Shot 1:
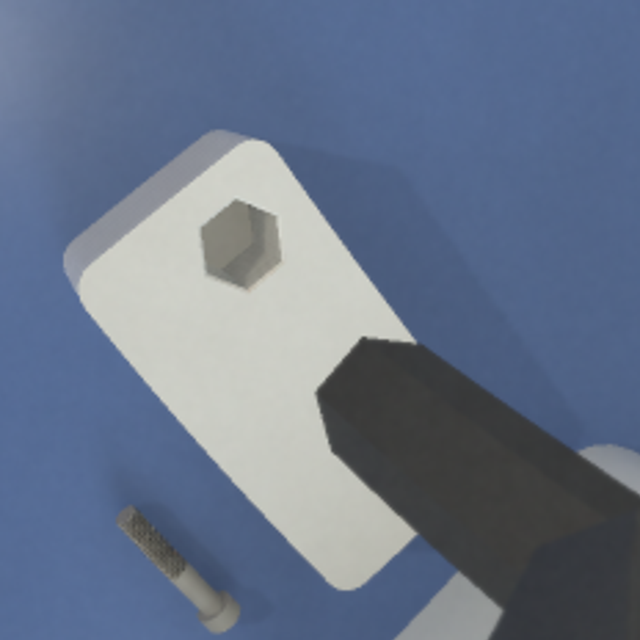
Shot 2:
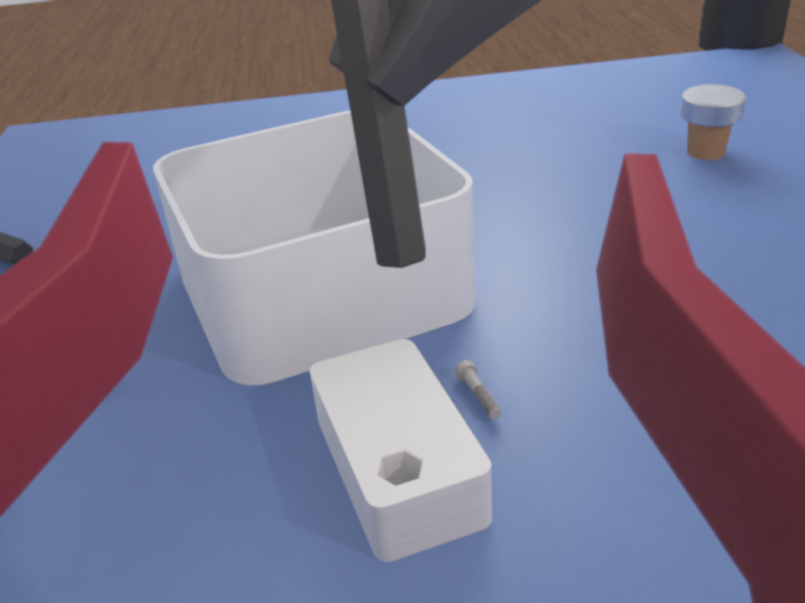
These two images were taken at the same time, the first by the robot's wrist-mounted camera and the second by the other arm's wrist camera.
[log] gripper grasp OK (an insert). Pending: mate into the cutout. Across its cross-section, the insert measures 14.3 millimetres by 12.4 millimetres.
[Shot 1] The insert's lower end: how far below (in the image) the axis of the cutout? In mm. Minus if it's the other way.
3.5

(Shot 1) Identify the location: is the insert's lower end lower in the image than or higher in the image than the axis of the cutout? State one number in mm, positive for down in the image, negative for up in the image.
3.5

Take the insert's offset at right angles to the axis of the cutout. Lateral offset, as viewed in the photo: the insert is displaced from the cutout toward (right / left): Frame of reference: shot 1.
Left

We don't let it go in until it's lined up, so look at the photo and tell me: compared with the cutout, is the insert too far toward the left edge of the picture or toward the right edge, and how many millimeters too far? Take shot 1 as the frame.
Toward the left edge, 5.2 mm

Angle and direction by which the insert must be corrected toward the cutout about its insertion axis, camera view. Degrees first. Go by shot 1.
9° clockwise

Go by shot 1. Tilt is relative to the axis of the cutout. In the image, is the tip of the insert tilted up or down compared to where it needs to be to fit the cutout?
up

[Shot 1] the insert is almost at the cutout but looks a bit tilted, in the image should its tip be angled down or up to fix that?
its tip should be angled down.

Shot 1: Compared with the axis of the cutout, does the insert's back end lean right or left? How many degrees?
Right, 7°

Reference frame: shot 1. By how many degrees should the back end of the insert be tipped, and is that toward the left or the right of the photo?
7°, toward the left.
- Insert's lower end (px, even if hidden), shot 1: (371, 393)
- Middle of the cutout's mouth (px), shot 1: (242, 245)
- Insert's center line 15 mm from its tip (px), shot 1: (450, 458)
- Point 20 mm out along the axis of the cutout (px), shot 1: (277, 267)
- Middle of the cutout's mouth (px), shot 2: (399, 466)
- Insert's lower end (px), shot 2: (402, 260)
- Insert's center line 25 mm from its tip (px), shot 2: (386, 163)
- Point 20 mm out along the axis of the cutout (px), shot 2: (394, 417)
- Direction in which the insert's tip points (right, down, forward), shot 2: [0.15, 0.91, 0.38]
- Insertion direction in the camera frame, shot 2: [0.07, 0.83, 0.56]
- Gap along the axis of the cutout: 71.2 mm
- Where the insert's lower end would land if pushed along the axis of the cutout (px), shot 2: (419, 460)
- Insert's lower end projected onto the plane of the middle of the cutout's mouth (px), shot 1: (212, 270)

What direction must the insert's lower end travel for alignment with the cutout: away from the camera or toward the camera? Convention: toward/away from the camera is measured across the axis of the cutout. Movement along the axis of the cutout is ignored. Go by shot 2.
Toward

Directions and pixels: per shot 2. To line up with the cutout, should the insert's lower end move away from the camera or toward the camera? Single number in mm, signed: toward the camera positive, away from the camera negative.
1.8
